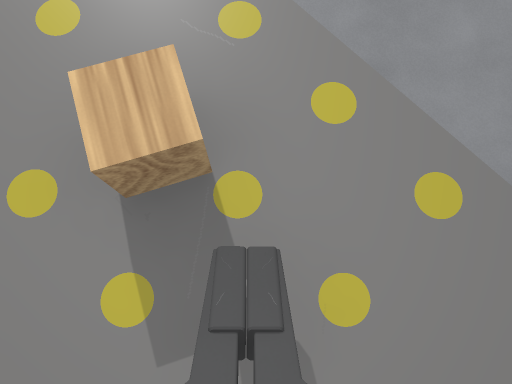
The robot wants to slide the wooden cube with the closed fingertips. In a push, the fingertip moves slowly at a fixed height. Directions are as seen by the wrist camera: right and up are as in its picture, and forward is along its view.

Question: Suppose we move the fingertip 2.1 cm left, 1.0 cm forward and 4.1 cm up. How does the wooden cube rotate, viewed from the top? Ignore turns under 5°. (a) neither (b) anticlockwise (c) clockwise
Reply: b

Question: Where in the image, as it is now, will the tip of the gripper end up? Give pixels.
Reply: [187, 141]

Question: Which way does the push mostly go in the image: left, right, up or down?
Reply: up

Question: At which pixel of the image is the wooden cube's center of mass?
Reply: [147, 127]
